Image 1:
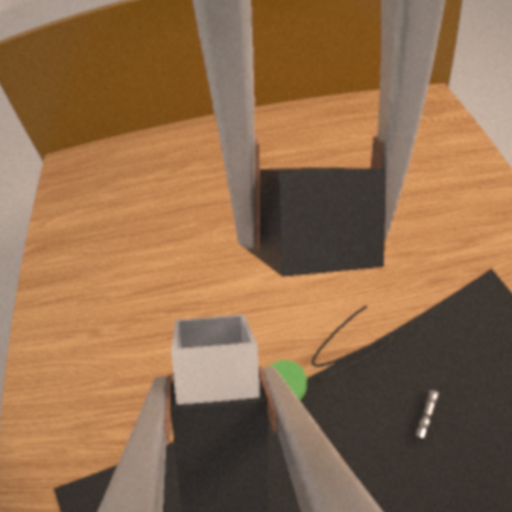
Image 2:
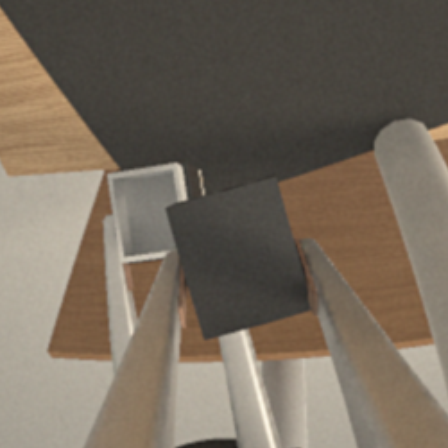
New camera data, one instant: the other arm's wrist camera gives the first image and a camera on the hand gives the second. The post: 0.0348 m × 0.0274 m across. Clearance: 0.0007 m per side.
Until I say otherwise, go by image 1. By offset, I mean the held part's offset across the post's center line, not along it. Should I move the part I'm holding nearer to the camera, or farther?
I should move it farther.
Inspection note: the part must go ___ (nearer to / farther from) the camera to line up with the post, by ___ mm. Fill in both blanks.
Farther from, 11.0 mm
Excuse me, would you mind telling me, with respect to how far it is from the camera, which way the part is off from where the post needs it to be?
Too near the camera
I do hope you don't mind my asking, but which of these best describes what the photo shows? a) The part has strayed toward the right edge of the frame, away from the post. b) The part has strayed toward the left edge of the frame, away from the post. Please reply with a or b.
a
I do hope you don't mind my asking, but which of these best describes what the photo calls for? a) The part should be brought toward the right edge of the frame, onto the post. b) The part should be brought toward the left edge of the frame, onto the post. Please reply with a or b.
b
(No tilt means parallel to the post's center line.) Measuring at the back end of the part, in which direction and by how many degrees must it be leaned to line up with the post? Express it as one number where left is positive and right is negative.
+2°
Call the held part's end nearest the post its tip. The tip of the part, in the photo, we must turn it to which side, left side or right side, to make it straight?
right
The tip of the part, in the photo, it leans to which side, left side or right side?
left
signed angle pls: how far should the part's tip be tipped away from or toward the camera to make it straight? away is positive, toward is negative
-3°
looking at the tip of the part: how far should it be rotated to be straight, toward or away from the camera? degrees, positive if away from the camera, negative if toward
-3°
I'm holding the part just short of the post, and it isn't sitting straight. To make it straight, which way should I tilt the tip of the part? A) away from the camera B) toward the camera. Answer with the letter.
B
